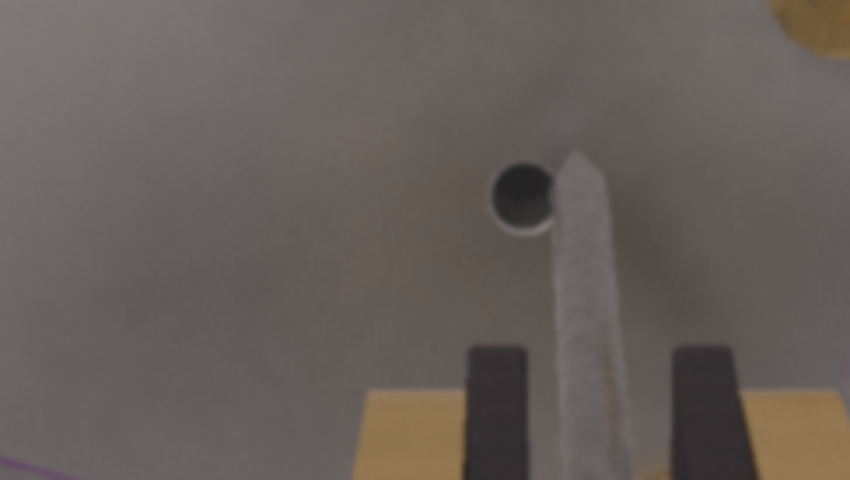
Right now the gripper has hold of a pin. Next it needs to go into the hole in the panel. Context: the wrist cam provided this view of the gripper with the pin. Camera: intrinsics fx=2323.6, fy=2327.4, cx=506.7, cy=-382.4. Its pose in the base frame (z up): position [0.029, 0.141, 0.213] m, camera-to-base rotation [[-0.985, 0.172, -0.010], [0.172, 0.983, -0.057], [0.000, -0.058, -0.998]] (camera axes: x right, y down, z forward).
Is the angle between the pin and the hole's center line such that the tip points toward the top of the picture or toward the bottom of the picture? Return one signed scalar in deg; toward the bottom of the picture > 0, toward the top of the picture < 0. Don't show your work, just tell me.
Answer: -15.3
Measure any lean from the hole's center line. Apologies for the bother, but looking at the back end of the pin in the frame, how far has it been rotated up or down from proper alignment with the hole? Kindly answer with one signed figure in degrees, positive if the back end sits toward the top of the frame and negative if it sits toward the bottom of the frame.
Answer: -15.3°
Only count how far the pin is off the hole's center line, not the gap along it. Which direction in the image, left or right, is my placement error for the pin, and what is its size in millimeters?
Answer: Right, 2.4 mm
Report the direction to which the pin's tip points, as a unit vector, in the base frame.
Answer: [-0.05, -0.26, -0.96]
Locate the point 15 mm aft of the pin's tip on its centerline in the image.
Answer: [587, 314]
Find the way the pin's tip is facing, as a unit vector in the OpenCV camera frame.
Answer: [0.00, -0.21, 0.98]
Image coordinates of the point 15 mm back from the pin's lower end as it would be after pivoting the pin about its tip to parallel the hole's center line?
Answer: [587, 218]
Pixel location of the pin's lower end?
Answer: [576, 154]
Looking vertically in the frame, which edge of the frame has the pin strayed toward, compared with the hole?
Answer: The top edge
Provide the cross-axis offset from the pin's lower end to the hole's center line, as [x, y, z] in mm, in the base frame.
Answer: [2.8, 2.1, 0.0]
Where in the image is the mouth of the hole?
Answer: [524, 197]
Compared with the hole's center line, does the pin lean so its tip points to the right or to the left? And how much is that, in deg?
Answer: 0.0°
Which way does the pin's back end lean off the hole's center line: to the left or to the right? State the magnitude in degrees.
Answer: 0.0°
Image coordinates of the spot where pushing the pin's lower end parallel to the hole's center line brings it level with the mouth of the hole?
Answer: [575, 143]
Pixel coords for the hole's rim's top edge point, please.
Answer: [524, 163]
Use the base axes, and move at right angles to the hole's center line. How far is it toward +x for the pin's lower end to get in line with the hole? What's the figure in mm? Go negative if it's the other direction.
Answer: +2.8
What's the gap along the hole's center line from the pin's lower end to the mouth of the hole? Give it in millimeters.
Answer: Can't tell exactly from nearly end-on: about 0 to 7 mm. A look from the side would help.
